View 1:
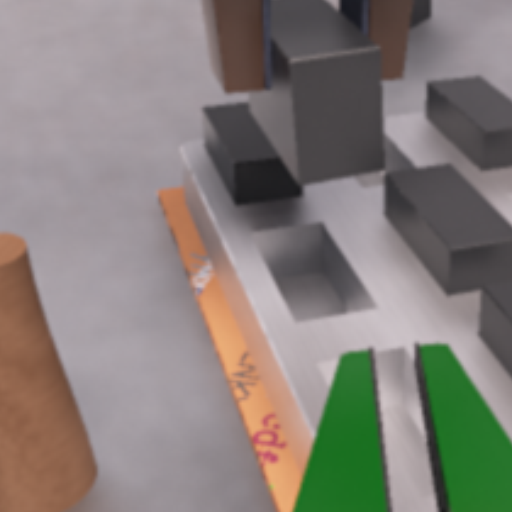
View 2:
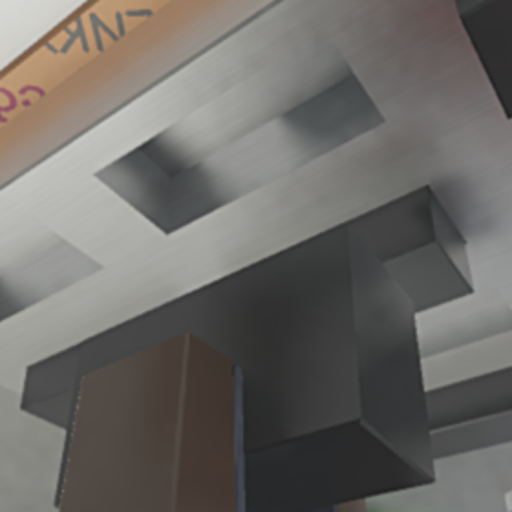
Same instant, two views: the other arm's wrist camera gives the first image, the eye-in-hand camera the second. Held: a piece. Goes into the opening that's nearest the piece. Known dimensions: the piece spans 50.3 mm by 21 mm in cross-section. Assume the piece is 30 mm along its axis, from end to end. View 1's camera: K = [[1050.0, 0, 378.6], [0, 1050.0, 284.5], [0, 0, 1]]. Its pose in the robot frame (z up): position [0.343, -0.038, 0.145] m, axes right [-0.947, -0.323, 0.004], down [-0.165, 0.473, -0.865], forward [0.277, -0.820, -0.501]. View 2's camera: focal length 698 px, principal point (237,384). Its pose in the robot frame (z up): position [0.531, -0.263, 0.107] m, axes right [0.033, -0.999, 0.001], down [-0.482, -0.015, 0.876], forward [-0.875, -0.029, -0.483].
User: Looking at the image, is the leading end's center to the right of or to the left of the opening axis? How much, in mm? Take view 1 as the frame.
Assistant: right, 2 mm
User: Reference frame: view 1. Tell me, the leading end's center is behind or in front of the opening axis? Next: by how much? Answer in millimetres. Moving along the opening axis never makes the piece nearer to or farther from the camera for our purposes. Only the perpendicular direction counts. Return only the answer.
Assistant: 0 mm
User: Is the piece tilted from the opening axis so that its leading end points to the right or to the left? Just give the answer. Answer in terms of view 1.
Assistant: right
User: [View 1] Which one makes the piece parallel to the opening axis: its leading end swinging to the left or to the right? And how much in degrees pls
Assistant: left, 2°
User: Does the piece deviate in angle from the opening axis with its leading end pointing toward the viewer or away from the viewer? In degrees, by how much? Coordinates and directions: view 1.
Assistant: away, 1°
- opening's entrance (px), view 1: (310,268)
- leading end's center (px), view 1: (313,140)
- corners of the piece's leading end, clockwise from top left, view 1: (251,112), (323,101), (383,171), (300,186)
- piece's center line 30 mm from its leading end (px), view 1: (304,22)
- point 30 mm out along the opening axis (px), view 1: (306,165)
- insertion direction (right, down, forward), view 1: [0.00, 0.87, 0.50]
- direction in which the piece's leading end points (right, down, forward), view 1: [0.04, 0.86, 0.52]
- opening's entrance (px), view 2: (233,149)
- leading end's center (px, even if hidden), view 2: (239,320)
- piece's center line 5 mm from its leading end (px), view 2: (238,345)
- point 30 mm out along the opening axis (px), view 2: (232,280)
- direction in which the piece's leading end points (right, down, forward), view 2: [0.03, -0.86, 0.51]
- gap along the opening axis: 37 mm
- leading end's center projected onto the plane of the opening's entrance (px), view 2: (238,155)
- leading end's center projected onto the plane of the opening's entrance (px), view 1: (316,267)
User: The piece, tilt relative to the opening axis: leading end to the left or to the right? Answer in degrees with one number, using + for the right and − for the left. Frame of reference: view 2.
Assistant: 2
